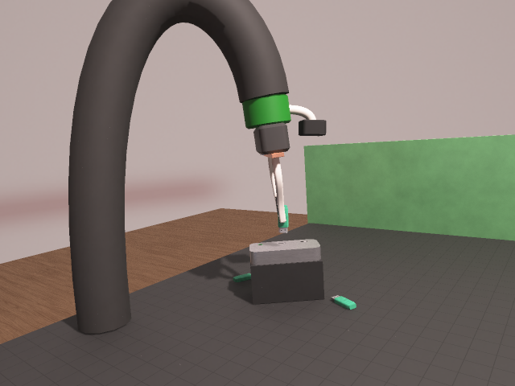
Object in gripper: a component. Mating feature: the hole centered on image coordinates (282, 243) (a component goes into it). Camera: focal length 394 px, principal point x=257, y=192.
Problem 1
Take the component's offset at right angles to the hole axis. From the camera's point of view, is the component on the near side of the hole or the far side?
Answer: The near side.

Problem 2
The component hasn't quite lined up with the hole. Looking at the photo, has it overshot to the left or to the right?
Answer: It has overshot to the right.

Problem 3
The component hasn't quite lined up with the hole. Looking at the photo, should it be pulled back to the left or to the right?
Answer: It should be pulled back to the left.

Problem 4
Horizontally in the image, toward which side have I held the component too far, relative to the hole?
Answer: The right.
